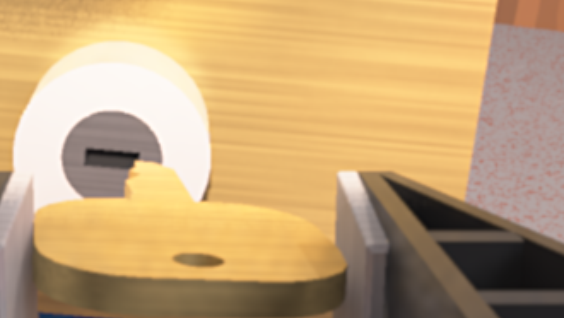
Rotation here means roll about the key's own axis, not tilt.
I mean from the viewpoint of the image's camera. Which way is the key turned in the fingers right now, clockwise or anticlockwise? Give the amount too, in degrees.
Clockwise, 4°
